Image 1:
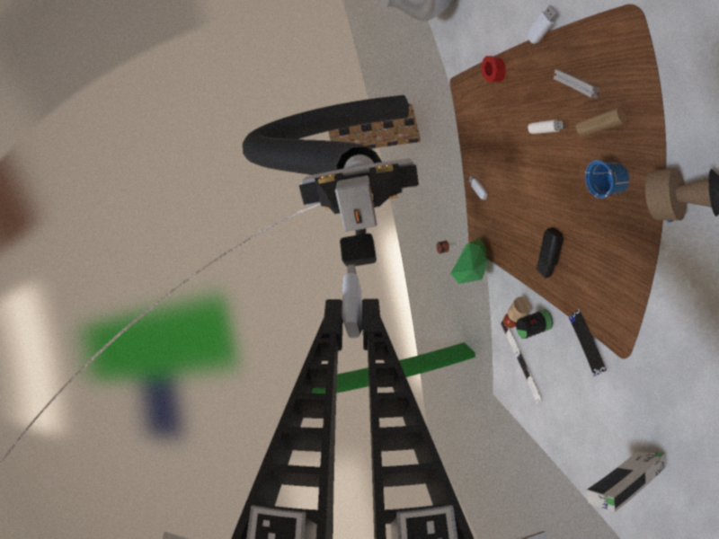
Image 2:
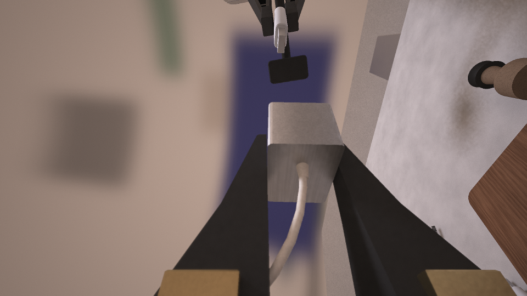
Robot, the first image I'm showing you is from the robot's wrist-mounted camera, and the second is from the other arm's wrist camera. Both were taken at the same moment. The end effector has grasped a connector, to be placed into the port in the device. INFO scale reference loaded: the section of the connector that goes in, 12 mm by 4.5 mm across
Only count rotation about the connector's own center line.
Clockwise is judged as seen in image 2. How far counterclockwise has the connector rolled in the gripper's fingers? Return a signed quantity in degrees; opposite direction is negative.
-10.9

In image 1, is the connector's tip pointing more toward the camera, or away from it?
Away

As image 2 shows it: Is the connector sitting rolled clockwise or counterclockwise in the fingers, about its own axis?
Clockwise
